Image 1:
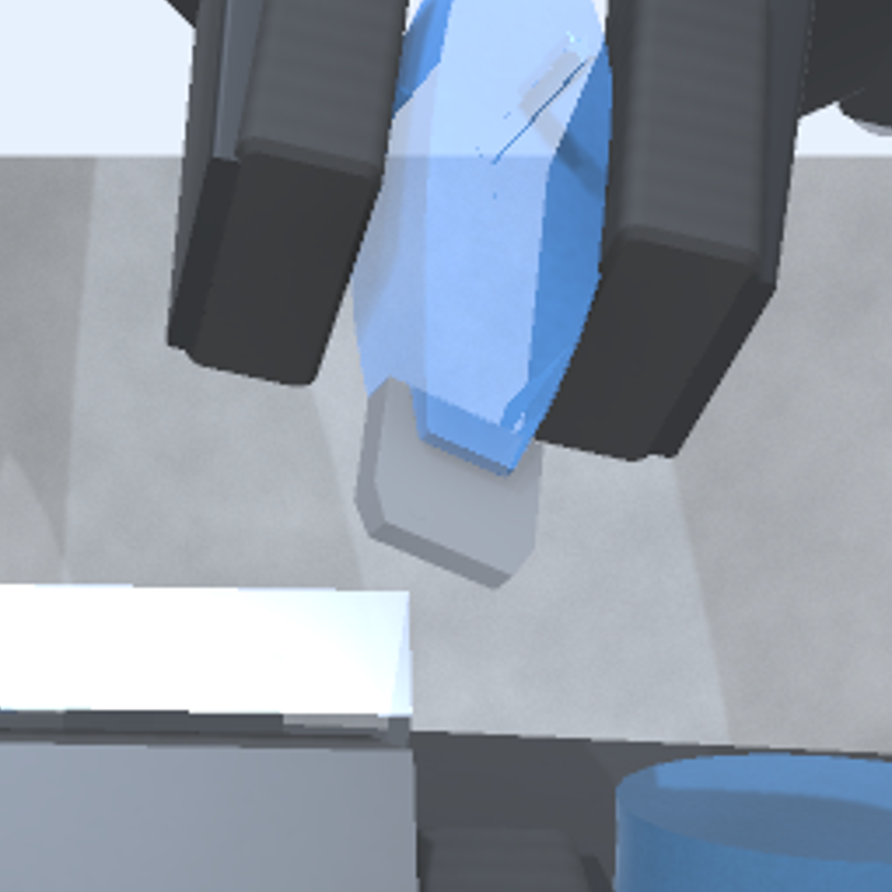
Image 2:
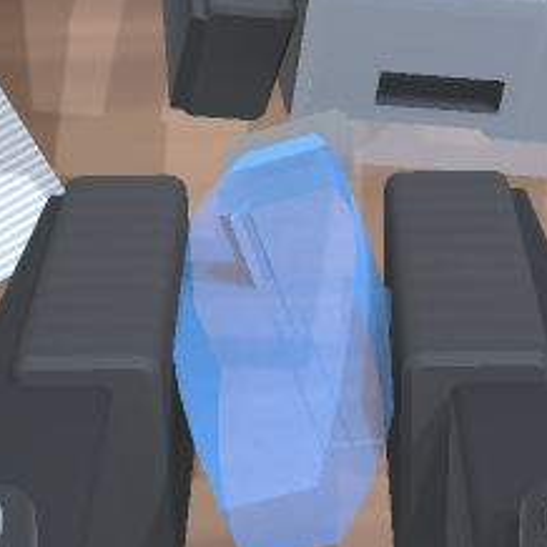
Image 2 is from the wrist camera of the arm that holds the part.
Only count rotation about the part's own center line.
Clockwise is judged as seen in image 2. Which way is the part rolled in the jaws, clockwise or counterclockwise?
counterclockwise
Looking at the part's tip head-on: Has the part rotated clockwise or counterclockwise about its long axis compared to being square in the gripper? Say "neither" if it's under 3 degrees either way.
clockwise
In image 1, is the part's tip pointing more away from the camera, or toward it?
toward
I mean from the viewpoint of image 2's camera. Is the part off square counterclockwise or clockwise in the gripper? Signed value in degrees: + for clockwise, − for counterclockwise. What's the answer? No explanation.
-17
